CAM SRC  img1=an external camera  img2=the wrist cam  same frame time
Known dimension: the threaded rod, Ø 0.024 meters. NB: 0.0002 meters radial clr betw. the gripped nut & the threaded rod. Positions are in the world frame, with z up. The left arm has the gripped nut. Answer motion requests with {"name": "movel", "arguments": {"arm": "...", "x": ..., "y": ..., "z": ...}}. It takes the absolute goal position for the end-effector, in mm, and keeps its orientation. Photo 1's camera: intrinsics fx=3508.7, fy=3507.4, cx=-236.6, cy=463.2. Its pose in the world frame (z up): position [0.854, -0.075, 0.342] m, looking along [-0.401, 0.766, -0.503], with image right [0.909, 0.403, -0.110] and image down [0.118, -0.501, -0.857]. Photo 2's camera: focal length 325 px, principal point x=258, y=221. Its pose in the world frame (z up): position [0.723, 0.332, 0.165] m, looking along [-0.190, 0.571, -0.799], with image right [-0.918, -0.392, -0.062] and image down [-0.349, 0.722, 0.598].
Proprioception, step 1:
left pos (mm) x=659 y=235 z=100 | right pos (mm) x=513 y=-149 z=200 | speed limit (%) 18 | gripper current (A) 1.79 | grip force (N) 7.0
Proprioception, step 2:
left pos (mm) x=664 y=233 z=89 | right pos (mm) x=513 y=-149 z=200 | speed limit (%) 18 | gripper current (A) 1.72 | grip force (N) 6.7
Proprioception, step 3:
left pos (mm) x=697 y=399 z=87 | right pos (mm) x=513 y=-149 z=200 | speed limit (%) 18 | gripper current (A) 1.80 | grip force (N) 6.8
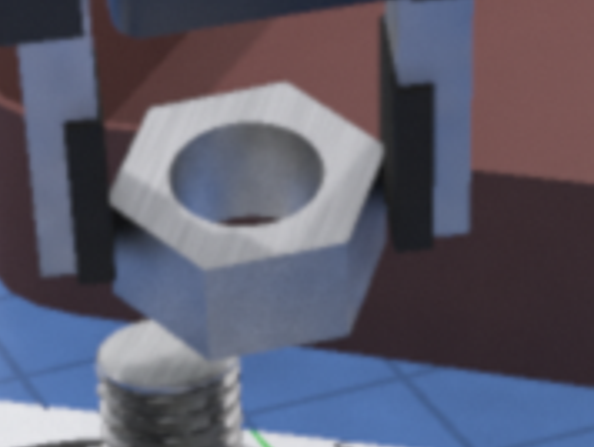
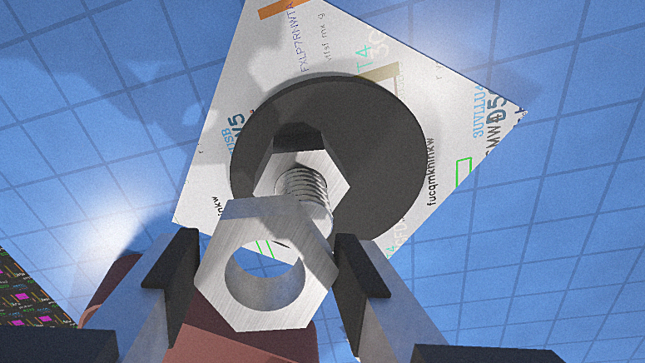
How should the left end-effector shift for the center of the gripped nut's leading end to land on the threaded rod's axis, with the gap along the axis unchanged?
{"name": "movel", "arguments": {"arm": "left", "x": 684, "y": 394, "z": 87}}
